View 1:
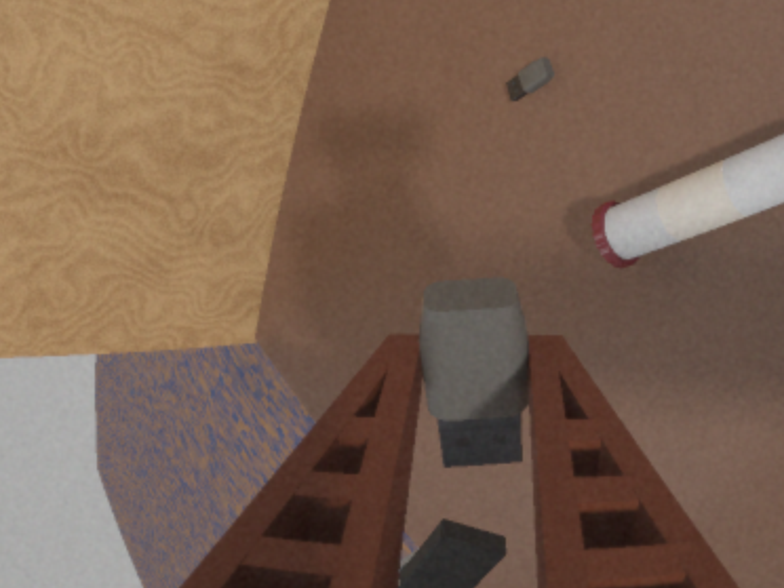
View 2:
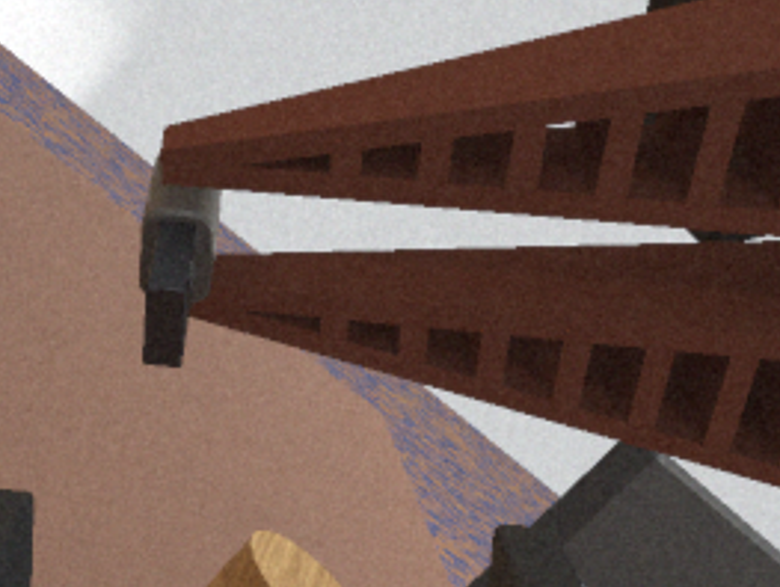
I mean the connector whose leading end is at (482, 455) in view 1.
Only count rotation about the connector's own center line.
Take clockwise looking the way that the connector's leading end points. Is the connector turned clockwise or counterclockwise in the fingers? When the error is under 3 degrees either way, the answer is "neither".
Counterclockwise

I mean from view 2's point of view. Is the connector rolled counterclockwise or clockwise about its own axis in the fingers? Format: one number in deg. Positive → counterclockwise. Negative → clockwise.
-4

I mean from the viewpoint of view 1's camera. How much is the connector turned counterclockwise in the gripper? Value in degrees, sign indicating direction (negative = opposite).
4
